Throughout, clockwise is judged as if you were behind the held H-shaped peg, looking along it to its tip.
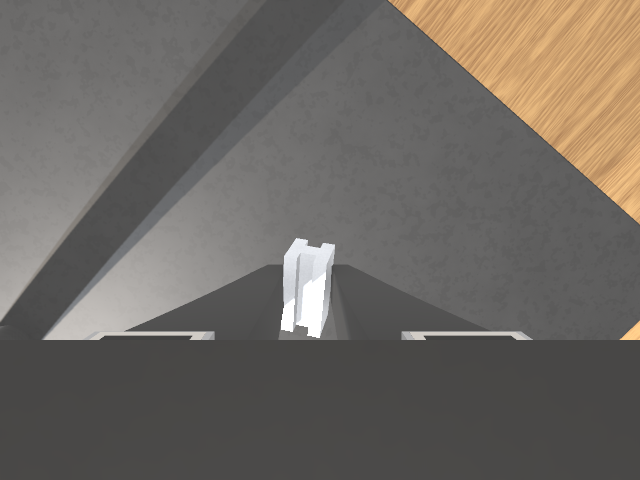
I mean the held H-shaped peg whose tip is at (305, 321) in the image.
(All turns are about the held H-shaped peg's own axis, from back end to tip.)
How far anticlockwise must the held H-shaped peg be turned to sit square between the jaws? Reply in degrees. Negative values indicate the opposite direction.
15

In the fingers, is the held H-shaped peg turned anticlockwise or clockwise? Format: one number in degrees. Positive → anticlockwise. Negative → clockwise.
-15

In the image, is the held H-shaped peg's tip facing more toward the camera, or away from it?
Away
